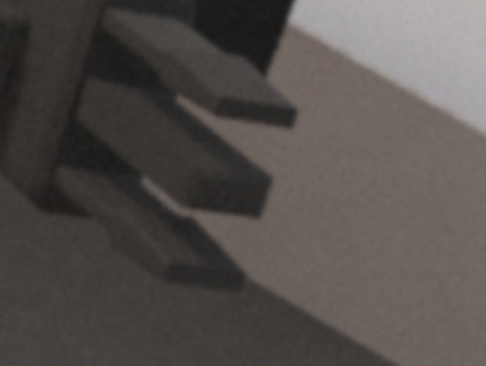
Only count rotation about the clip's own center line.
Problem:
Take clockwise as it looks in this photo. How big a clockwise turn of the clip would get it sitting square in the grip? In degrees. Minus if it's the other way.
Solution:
5
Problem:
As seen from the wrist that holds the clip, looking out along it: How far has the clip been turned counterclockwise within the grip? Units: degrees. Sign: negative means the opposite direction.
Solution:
-5
